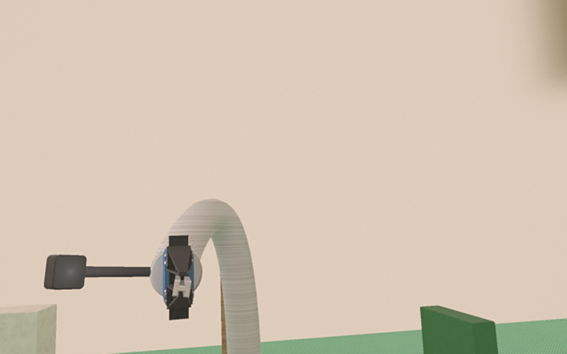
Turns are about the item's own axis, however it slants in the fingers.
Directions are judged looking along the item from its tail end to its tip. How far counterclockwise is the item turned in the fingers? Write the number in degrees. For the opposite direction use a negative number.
9
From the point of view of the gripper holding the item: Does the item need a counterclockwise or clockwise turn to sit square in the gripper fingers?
clockwise
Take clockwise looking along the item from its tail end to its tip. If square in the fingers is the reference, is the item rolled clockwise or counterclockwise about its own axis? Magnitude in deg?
9° counterclockwise
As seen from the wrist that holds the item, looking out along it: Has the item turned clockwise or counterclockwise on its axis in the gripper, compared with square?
counterclockwise
